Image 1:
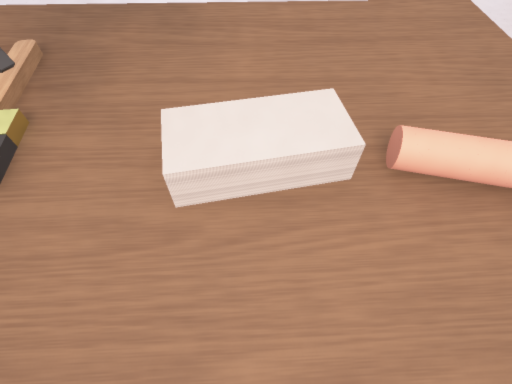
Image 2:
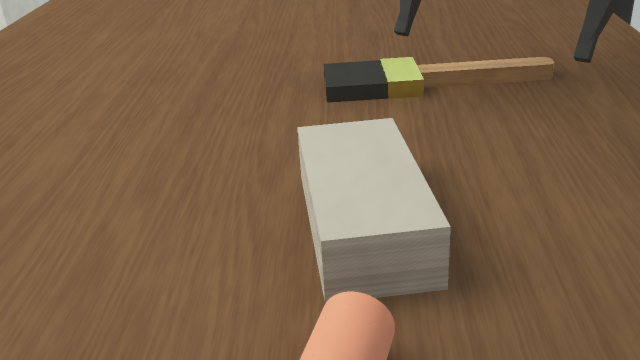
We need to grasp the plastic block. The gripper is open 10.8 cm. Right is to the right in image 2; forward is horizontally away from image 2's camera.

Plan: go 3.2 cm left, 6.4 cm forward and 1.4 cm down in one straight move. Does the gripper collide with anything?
No.
